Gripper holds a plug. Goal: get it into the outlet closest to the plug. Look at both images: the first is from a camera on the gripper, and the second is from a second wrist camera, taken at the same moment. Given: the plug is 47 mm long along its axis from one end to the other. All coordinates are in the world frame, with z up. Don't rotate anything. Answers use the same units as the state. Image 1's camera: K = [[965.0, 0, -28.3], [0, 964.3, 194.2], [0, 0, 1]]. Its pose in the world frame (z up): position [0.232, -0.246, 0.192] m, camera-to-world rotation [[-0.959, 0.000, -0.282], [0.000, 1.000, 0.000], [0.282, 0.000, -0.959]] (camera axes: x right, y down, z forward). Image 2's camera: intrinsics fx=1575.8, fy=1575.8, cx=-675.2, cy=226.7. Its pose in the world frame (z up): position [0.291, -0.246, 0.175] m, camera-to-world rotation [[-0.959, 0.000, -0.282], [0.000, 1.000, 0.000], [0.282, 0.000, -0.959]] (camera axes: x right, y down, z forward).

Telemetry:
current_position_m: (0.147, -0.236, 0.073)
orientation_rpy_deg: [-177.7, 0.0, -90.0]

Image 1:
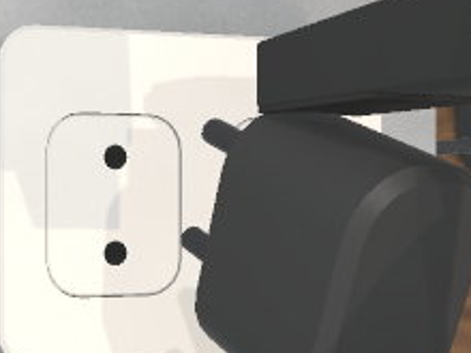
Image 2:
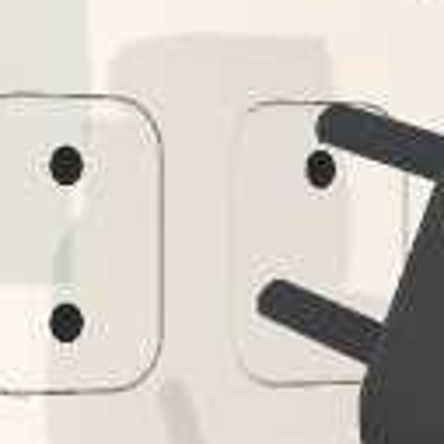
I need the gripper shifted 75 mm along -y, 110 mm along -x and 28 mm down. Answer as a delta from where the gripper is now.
(-0.110, -0.075, -0.028)

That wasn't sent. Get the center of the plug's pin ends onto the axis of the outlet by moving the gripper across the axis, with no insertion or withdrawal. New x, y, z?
(0.148, -0.232, 0.073)
